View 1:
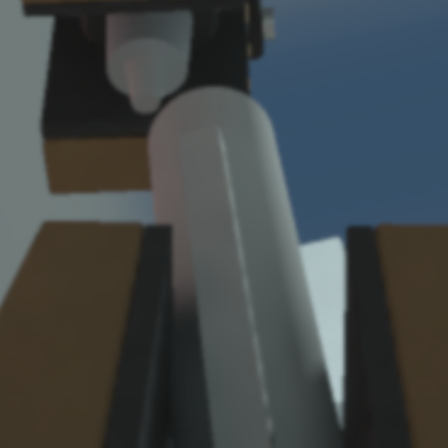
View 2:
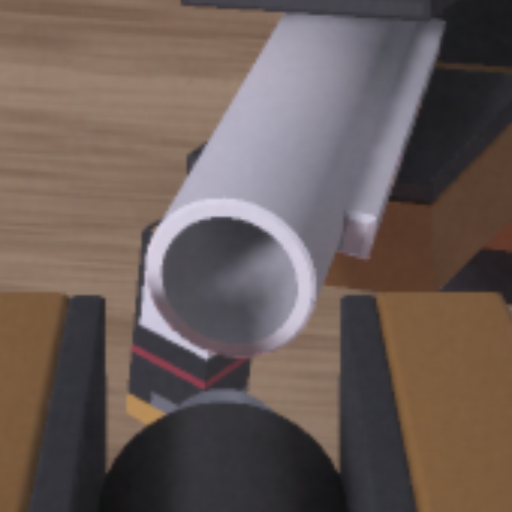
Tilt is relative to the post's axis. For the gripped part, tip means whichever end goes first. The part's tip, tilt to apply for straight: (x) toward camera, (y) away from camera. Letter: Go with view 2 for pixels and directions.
x
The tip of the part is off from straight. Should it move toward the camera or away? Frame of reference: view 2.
toward
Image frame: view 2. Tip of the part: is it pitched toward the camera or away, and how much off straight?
Away, 5°
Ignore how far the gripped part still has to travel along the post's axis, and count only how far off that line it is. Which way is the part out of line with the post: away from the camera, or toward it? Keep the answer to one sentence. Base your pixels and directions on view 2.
It is out of line toward the camera.
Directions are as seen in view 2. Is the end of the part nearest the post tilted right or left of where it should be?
left
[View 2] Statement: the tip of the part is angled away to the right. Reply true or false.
false
